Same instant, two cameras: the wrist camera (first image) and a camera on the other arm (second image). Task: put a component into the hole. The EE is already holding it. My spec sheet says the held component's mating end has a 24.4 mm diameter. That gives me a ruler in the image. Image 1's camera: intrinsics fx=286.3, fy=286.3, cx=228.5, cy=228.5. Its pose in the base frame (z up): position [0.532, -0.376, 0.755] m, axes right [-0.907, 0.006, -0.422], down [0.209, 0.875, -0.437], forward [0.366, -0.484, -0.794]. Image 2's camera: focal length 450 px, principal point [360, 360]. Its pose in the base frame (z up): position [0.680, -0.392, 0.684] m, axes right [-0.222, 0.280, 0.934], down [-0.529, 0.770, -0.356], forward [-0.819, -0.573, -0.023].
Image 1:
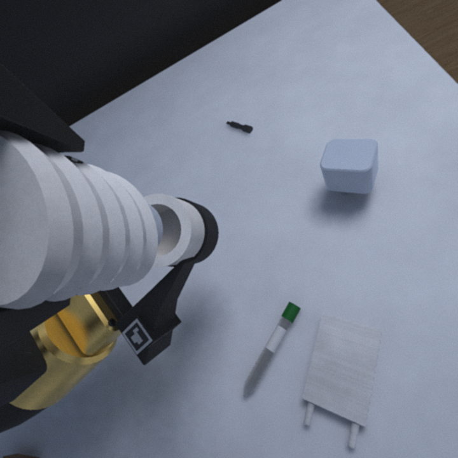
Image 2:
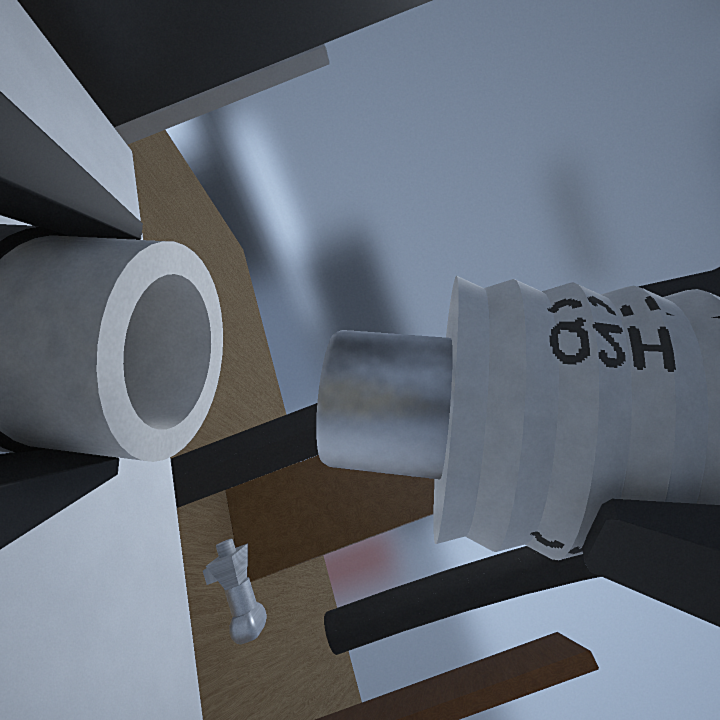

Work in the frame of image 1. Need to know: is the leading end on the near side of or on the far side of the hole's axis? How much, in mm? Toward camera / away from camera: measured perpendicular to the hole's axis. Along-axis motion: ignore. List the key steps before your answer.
Image 1: leading end at [137, 230], hole at [156, 230]
Image 2: leading end at [331, 396], hole at [174, 352]
Let g be the gap along the axis, d the offset away from image 1's camera, and s the offset downward in image 1
s ≈ 1.0 mm
In image 1 it looks 7.7 mm out along the axis: 0.47 g + 0.88 d - 0.01 s = 7.7
In image 2 it looks 26.7 mm out along the axis: 0.86 g - 0.35 d - 0.37 s = 26.7
Solving: g = 28.8 mm, d = -6.6 mm
Answer: near side, 6.6 mm

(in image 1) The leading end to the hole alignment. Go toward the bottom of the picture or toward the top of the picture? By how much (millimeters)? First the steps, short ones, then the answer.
Leading end at [137, 230], hole at [156, 230]
Gap along the axis ≈ 28.7 mm
Pushed straight in, it lands at [168, 233]
Its miss has a component of 1.9 px toward the bottom of the picture
Scale that way ≈ 1.91 px/mm
Offset = 1.9 / 1.91 = 1.0 mm
Answer: up, 1.0 mm

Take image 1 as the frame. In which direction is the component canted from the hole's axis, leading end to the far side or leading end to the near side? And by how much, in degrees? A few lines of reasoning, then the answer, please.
If it were straight, the component would be seen about 32° from end-on
It's seen about 31° from end-on
Its tail end leans 32 - 31 = 1° to the near side, so its leading end points to the far side
Answer: far side, 1°

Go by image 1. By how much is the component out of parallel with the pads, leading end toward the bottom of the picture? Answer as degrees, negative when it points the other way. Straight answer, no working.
1

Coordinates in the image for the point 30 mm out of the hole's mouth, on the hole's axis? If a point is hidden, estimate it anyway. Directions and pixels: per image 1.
[122, 226]

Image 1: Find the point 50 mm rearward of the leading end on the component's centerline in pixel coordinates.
[30, 218]

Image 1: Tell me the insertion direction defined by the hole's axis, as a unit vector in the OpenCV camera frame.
[0.24, 0.05, 0.97]

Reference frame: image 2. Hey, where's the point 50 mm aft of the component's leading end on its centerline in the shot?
[627, 424]

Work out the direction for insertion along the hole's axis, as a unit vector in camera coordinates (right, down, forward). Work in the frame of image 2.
[-0.99, -0.09, 0.14]

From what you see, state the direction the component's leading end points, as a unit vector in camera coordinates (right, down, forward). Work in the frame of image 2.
[-0.99, -0.08, 0.13]

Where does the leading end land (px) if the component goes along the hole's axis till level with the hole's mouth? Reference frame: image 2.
[183, 382]
